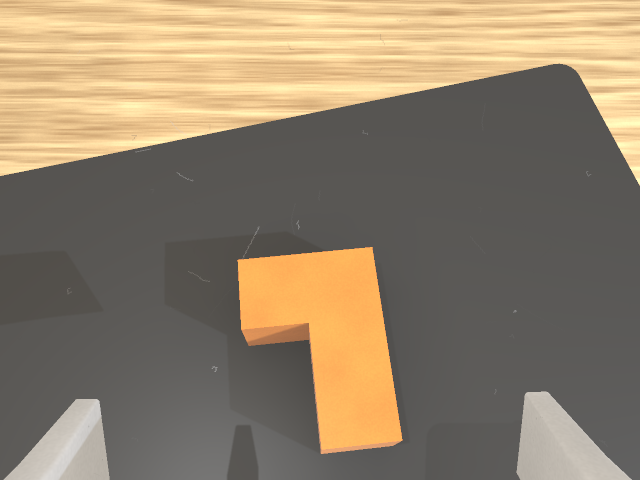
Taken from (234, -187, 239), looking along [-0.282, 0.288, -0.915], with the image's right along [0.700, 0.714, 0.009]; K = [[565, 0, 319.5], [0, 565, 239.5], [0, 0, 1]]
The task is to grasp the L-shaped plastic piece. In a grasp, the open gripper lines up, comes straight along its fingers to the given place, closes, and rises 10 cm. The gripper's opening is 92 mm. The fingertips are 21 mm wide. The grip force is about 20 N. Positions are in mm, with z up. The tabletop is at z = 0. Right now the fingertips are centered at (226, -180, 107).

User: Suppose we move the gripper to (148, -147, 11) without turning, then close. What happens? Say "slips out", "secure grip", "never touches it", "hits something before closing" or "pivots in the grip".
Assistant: hits something before closing

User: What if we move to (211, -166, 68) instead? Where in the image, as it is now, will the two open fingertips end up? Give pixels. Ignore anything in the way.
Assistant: (158, 378) and (464, 374)

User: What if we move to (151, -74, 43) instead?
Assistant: (260, 127) and (480, 125)

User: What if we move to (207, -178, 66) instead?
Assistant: (117, 399) and (425, 394)

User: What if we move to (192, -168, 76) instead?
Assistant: (104, 333) and (417, 328)

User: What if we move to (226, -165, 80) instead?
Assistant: (184, 407) and (521, 402)

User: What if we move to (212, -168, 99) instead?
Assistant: (119, 365) and (490, 359)
